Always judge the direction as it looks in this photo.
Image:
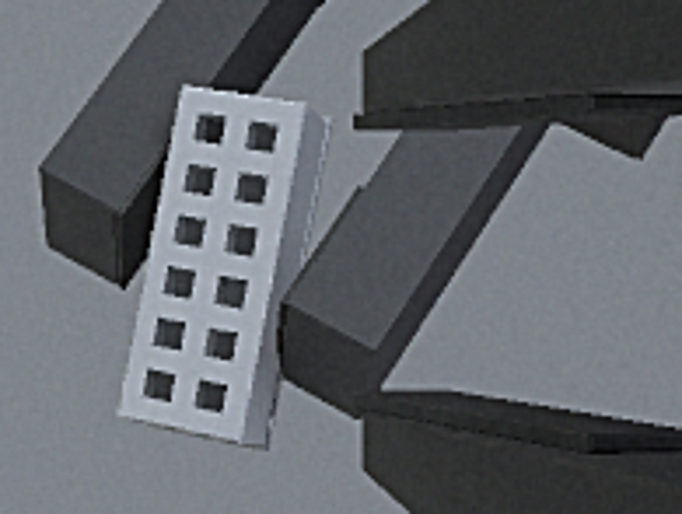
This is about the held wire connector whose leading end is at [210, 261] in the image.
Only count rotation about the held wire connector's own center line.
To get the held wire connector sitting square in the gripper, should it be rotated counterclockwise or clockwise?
clockwise
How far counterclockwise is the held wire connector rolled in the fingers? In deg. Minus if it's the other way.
+18
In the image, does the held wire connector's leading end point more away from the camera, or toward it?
toward
